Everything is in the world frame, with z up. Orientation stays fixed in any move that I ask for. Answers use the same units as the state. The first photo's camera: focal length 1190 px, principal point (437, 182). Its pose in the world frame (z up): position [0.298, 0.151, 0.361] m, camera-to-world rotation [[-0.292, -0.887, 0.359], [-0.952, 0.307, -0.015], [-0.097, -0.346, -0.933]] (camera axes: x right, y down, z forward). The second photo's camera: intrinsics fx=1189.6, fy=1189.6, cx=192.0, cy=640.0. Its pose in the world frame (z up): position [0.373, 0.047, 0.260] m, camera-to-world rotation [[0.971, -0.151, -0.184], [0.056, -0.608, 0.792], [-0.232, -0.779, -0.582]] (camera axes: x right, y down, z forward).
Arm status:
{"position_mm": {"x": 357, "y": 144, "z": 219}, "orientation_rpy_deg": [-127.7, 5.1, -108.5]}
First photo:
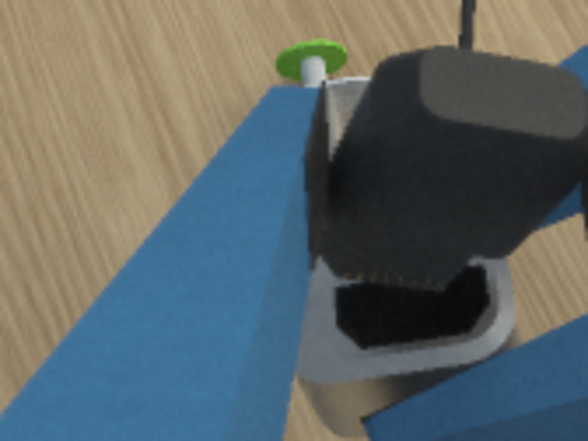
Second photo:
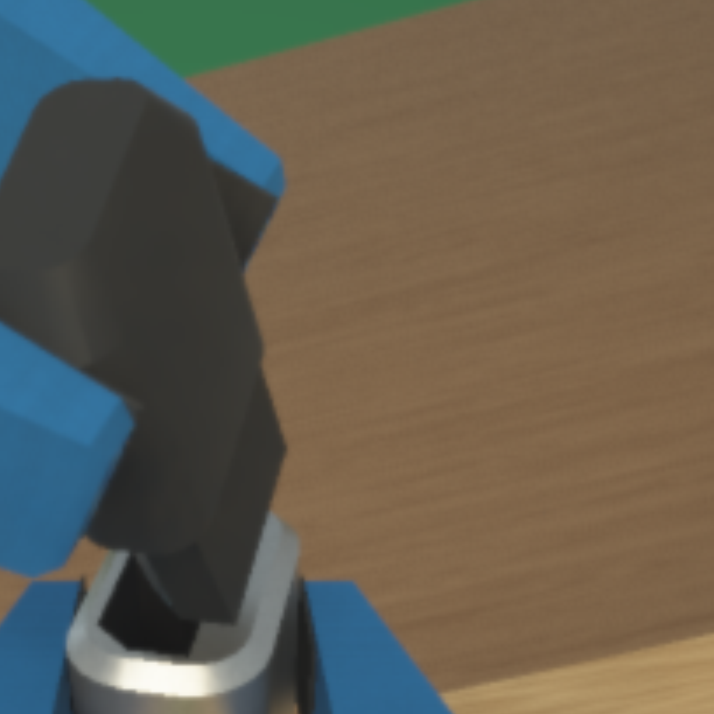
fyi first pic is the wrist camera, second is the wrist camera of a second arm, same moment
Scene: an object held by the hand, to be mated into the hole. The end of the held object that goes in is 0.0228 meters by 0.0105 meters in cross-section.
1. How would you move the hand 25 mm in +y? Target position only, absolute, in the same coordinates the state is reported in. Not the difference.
{"x": 357, "y": 169, "z": 219}
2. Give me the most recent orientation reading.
[-127.7, 5.1, -108.5]
